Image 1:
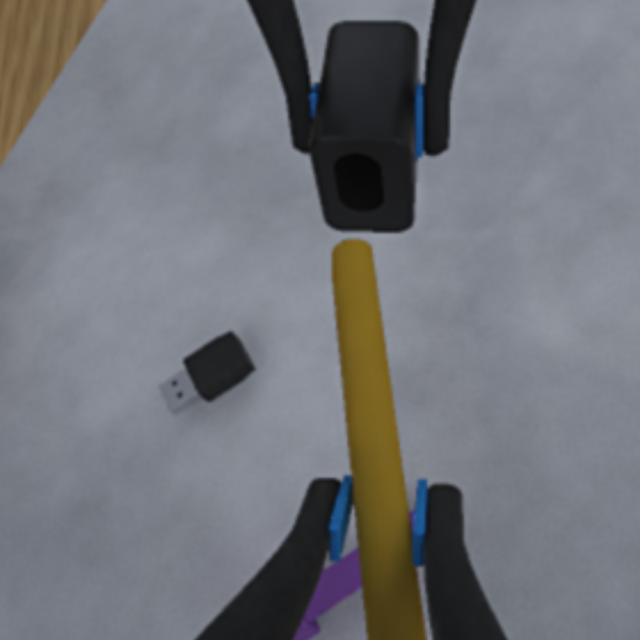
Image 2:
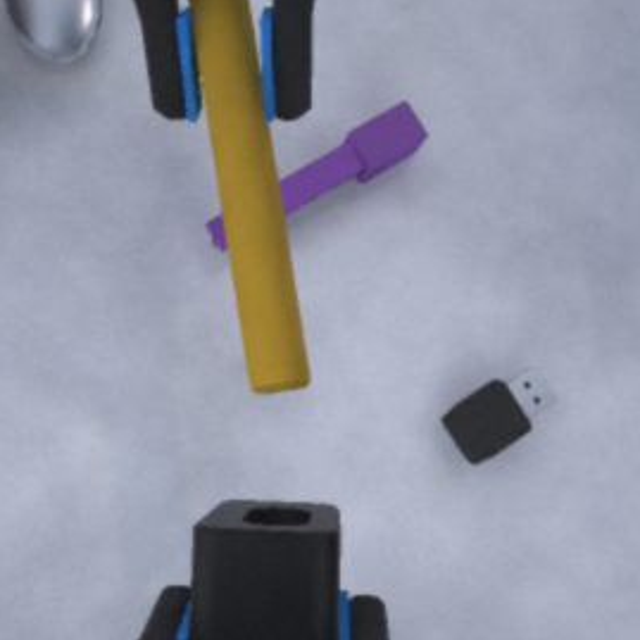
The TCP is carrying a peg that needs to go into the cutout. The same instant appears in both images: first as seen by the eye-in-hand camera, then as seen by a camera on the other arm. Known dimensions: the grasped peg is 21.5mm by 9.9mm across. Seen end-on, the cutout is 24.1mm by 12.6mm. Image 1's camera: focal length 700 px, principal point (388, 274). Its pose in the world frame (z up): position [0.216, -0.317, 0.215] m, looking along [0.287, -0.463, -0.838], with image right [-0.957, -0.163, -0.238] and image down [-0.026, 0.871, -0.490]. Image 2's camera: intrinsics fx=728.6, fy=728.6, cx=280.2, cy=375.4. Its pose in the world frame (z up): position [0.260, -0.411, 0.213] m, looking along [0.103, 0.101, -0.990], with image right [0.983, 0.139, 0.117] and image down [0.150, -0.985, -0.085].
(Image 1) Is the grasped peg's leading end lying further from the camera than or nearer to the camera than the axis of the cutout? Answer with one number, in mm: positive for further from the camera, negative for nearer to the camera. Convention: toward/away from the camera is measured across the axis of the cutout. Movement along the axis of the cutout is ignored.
0.8

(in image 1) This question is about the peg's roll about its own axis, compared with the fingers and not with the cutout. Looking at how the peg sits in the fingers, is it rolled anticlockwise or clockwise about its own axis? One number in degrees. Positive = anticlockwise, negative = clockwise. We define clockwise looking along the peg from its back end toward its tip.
-7

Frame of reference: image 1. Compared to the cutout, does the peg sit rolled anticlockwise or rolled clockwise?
Clockwise

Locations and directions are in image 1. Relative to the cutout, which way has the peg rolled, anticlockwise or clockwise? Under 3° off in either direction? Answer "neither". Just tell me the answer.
Clockwise

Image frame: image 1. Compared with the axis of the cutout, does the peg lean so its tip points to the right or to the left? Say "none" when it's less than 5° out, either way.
Left

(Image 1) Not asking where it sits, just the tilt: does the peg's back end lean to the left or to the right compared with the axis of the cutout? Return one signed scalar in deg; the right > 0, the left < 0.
11

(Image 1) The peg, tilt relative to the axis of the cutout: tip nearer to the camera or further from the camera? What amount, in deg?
Further, 2°
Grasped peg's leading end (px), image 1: (351, 261)
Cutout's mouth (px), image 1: (359, 184)
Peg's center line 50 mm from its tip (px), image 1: (374, 455)
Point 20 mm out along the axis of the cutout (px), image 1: (352, 245)
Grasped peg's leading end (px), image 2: (282, 390)
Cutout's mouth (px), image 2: (278, 515)
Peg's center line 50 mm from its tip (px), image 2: (242, 141)
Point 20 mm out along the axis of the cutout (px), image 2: (281, 411)
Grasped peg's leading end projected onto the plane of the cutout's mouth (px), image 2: (278, 515)
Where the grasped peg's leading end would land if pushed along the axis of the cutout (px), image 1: (359, 185)

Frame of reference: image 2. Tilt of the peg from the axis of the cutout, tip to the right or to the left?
Right

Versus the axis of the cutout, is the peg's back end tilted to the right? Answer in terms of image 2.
No
